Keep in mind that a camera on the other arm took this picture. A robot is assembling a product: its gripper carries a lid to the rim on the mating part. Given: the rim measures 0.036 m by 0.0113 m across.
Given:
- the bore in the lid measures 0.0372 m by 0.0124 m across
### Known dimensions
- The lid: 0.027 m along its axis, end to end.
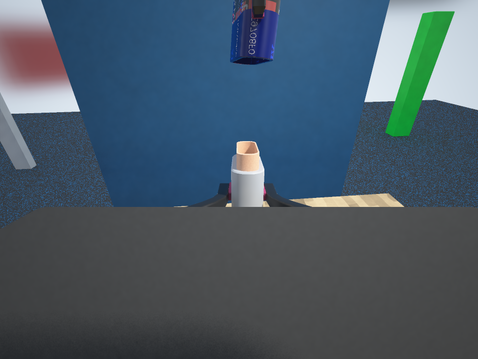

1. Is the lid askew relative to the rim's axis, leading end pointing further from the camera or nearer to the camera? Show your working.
If it were straight, the lid would be seen about 97° from end-on
It's seen about 95° from end-on
Its back end leans 97 - 95 = 2° nearer to the camera, so its leading end points further from the camera
Answer: Further

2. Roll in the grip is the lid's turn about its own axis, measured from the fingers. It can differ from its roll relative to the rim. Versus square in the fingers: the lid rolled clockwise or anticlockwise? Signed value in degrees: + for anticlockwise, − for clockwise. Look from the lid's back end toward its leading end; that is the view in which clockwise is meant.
12

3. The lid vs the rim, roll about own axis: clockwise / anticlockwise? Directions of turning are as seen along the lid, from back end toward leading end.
Anticlockwise

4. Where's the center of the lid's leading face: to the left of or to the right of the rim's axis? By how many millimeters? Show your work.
Leading end at (249, 61), rim at (247, 147)
Gap along the axis ≈ 42.3 mm
Pushed straight on, it lands at (248, 145)
Its miss has a component of 1.1 px to the right
Scale that way ≈ 1.81 px/mm
Offset = 1.1 / 1.81 = 0.6 mm
Answer: Right, 0.6 mm

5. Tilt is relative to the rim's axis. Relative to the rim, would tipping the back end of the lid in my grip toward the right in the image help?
No

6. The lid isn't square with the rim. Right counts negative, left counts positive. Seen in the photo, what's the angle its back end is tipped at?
-5°

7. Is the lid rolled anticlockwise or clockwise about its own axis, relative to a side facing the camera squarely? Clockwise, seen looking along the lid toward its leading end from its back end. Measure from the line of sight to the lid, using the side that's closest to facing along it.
Anticlockwise

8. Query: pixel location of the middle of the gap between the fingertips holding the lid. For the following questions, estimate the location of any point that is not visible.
(254, 32)

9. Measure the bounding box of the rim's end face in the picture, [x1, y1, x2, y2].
[236, 141, 259, 154]

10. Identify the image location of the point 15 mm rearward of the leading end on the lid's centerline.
(252, 26)

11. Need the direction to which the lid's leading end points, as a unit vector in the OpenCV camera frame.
[-0.08, 0.92, 0.38]

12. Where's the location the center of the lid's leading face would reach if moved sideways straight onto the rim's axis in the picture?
(248, 60)

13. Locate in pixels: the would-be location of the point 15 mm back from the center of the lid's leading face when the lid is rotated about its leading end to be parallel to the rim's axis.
(249, 26)
